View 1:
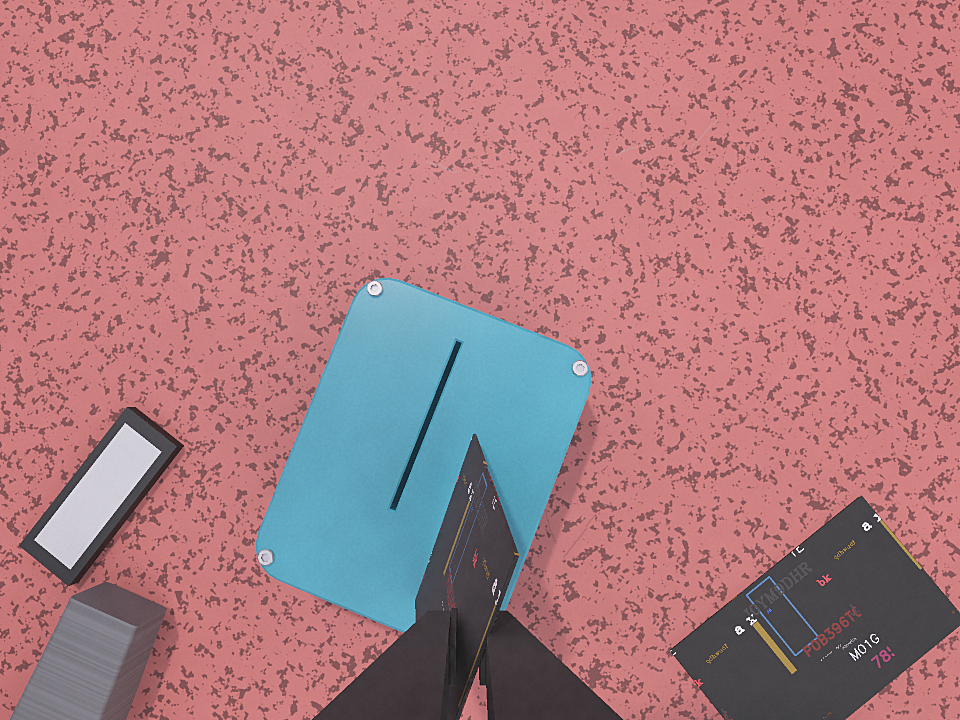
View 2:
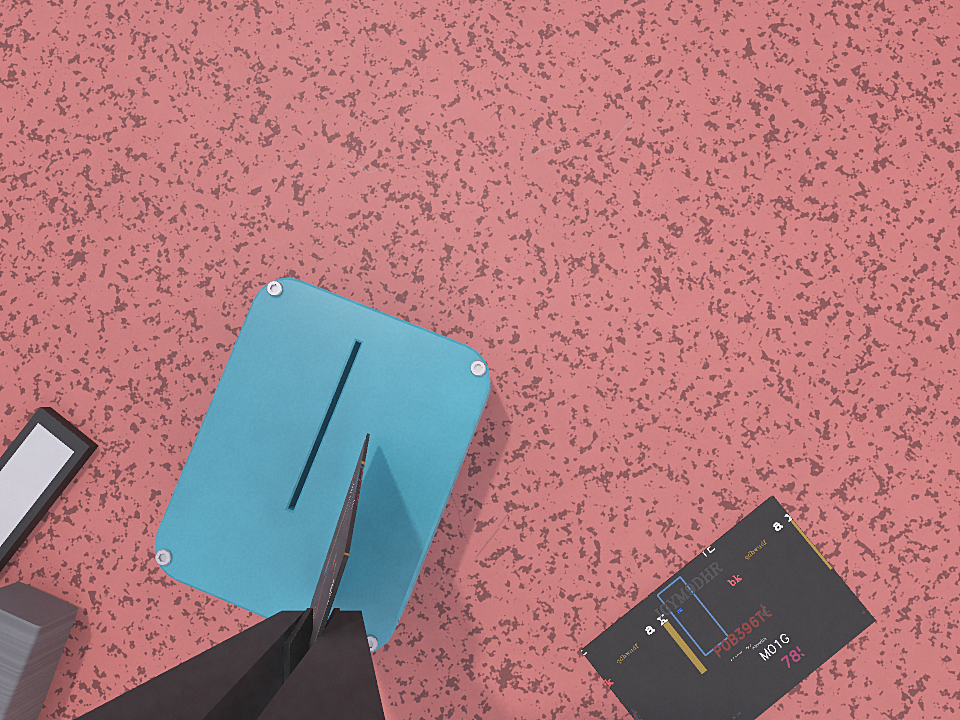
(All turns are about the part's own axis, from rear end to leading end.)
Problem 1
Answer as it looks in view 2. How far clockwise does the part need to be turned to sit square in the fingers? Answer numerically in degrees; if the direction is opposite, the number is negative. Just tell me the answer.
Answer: -19
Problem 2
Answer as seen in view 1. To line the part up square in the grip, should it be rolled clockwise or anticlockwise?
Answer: anticlockwise
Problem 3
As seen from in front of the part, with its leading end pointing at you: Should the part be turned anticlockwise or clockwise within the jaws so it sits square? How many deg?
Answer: 19° clockwise
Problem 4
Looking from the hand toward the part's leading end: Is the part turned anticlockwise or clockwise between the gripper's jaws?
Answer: clockwise
